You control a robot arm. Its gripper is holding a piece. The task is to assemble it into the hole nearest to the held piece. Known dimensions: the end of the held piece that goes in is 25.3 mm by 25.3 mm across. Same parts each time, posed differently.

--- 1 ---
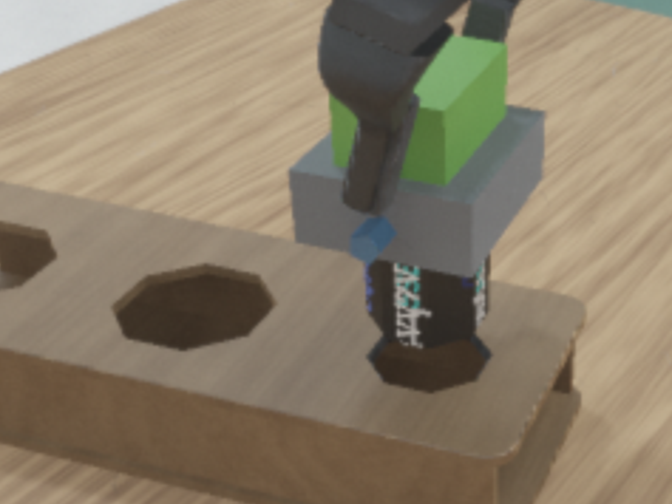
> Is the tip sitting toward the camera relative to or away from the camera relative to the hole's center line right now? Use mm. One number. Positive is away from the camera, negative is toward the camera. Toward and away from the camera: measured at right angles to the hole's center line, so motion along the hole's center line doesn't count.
0
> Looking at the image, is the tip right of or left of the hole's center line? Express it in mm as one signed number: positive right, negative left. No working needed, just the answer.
0
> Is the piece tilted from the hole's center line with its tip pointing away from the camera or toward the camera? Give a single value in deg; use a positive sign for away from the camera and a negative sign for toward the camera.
0
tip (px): [428, 315]

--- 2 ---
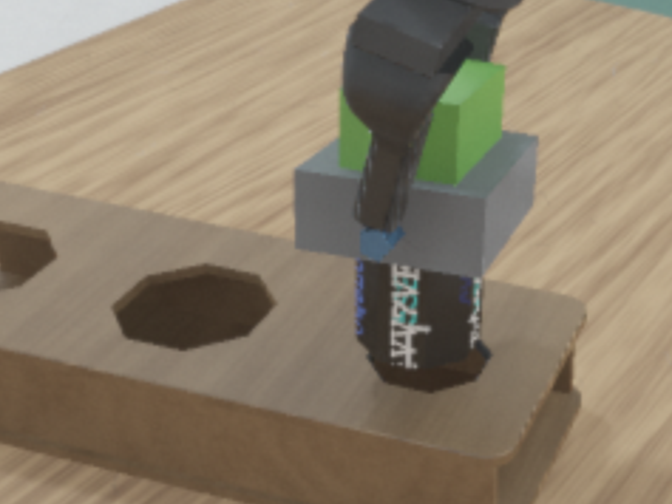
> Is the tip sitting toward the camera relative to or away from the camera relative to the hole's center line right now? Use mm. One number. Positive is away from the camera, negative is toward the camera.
-9
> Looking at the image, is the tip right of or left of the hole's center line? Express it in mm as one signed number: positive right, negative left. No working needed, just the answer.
-2
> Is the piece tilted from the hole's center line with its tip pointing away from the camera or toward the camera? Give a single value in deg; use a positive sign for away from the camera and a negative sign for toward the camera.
-9
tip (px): [418, 342]

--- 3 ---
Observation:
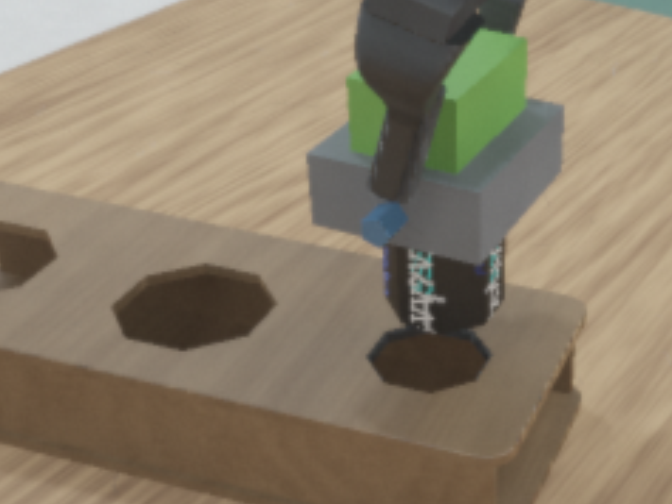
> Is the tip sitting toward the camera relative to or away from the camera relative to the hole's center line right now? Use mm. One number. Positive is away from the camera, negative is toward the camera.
+6
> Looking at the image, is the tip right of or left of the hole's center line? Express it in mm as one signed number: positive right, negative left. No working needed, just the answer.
+4
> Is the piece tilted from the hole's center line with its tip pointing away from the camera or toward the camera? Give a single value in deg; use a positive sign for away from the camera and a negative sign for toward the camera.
0
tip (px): [445, 302]

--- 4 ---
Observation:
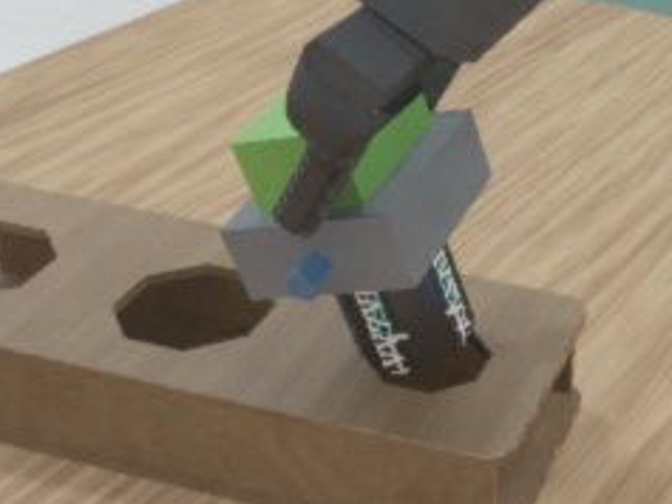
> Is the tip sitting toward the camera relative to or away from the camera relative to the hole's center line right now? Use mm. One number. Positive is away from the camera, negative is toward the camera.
-5
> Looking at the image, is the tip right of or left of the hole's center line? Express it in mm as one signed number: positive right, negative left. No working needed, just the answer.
-2
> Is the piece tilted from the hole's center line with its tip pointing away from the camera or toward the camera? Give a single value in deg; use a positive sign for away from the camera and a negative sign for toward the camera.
-4
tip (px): [418, 340]

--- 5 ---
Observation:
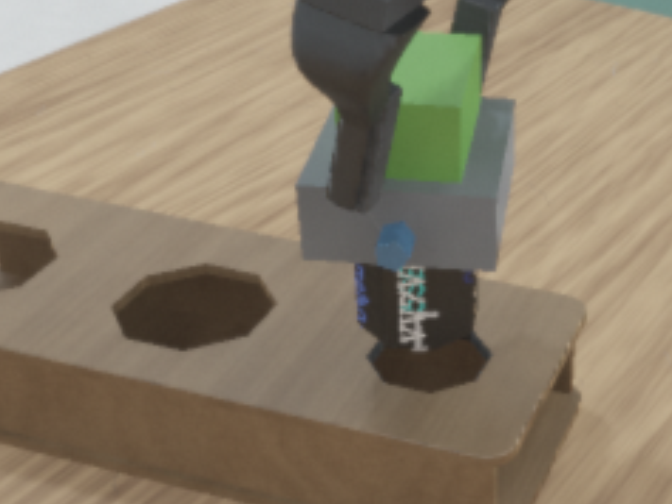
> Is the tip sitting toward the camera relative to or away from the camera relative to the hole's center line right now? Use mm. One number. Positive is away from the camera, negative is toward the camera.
-3
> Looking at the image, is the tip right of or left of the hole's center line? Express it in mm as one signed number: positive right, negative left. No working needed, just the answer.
-2
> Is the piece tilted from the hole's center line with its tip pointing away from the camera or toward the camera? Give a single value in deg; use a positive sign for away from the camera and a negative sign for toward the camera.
0
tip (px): [419, 318]

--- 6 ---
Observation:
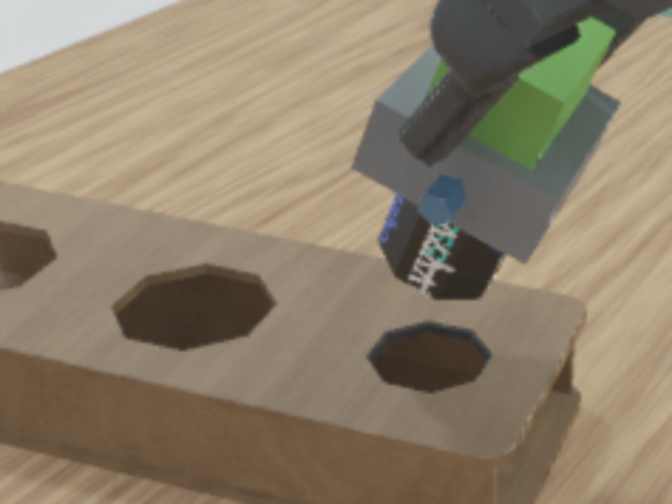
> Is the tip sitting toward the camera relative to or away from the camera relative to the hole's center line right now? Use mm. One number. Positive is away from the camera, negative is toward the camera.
-1
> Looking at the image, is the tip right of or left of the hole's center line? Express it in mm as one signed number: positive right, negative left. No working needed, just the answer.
+2
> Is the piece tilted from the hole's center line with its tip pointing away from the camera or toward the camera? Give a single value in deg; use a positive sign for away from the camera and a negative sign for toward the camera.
+10
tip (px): [436, 260]

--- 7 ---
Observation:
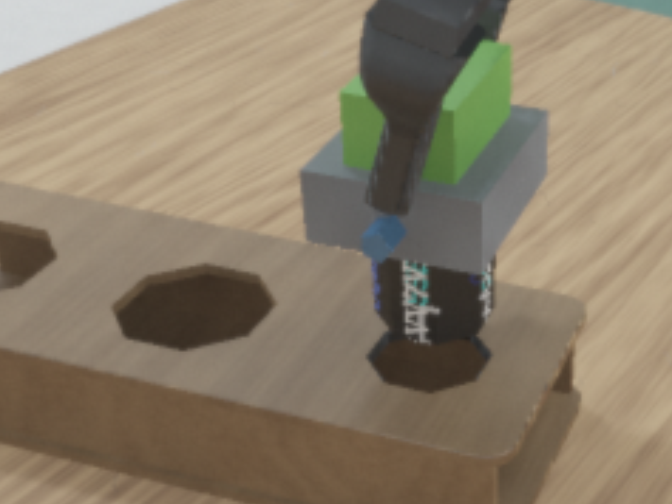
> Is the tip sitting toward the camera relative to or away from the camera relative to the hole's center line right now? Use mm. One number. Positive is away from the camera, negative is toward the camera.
+4
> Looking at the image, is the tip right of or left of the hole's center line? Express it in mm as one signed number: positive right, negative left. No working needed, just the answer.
+1
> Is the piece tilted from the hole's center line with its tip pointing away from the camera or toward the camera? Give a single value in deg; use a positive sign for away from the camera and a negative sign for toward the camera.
0
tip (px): [435, 312]
